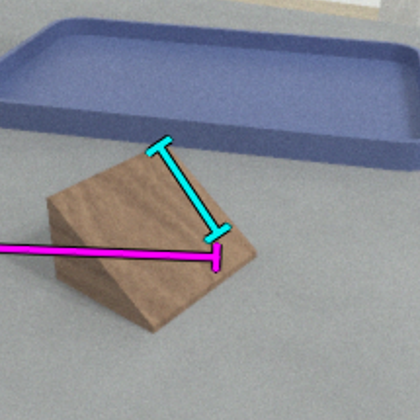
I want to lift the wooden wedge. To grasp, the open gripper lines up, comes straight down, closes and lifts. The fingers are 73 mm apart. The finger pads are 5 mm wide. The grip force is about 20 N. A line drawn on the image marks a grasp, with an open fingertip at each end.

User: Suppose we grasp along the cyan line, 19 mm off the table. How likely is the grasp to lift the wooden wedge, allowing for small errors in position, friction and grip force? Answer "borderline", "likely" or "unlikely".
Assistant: unlikely
